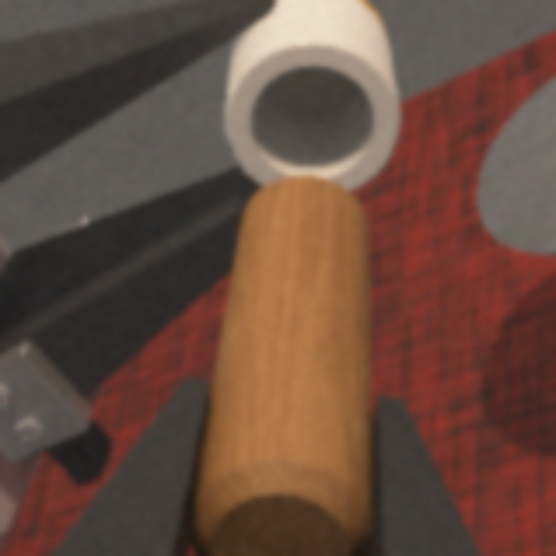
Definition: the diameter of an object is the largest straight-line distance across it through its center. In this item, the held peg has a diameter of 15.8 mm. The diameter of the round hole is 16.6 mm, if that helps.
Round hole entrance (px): [312, 123]
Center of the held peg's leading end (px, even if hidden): [305, 226]
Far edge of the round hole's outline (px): [313, 179]
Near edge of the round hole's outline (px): [311, 65]
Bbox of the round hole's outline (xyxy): [250, 65, 374, 179]
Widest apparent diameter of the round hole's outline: 125 px
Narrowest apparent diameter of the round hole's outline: 113 px
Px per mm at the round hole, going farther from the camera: 6.9
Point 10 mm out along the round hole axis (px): [313, 156]
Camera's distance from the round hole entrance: 18.7 cm
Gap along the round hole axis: 17.5 mm
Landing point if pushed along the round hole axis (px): [304, 163]
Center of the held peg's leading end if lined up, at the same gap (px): [314, 183]
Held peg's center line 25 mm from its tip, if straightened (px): [306, 337]
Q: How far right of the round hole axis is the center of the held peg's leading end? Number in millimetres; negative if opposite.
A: -1.1
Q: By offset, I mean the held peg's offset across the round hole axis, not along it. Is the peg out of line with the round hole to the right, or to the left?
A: left
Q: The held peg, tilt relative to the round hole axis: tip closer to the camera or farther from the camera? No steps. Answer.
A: Farther
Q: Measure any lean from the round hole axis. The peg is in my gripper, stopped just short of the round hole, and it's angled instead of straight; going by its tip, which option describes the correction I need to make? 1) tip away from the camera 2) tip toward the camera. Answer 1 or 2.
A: 2
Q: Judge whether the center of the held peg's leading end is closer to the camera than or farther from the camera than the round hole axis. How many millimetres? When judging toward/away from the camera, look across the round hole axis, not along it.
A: 5.9 mm farther
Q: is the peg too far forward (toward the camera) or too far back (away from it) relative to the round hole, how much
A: too far back, 5.9 mm
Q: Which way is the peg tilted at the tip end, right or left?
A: Right
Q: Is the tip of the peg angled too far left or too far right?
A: Too far right
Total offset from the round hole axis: 6.0 mm
